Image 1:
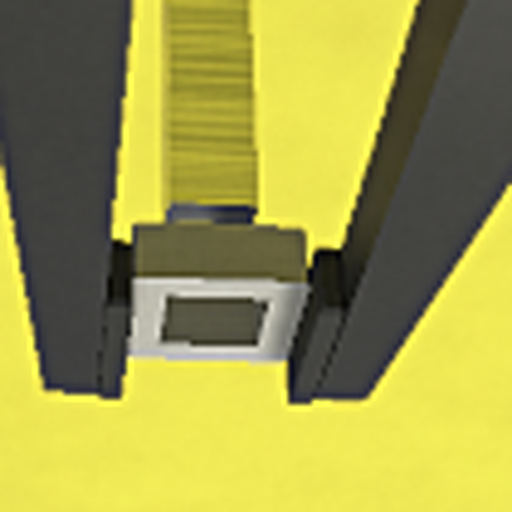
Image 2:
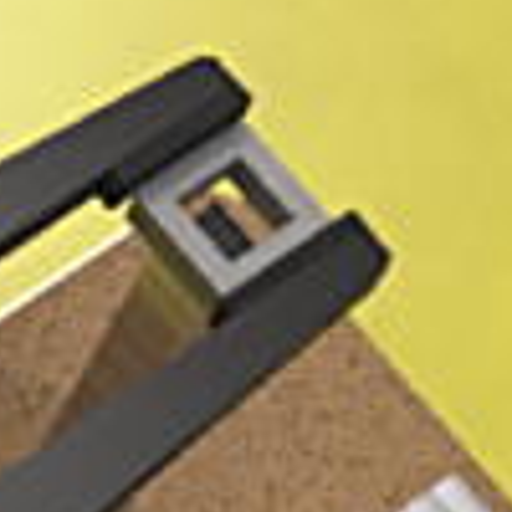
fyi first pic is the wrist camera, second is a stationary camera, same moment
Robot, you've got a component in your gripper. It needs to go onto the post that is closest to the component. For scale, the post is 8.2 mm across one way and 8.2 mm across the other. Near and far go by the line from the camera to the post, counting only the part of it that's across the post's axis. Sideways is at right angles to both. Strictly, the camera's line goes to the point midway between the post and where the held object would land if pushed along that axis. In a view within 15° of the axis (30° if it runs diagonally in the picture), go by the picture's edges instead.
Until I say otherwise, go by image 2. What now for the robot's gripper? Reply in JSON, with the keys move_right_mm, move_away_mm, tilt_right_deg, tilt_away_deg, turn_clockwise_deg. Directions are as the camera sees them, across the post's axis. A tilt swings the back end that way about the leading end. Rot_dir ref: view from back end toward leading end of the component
{"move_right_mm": 0.1, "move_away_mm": -0.2, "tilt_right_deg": 1, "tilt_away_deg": 0, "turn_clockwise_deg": 0}
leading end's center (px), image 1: (211, 265)
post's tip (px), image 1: (209, 228)
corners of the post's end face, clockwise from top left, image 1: (168, 202), (259, 206), (248, 252), (161, 249)
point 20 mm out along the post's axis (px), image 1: (212, 426)
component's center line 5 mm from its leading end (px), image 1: (213, 314)
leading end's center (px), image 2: (221, 232)
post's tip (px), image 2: (212, 249)
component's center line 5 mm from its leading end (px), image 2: (233, 212)
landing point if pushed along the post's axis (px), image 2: (212, 247)
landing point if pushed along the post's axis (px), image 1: (211, 229)
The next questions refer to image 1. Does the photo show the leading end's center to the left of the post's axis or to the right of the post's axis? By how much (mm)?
0.2 mm right
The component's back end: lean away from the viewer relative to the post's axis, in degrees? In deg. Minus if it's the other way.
0.1
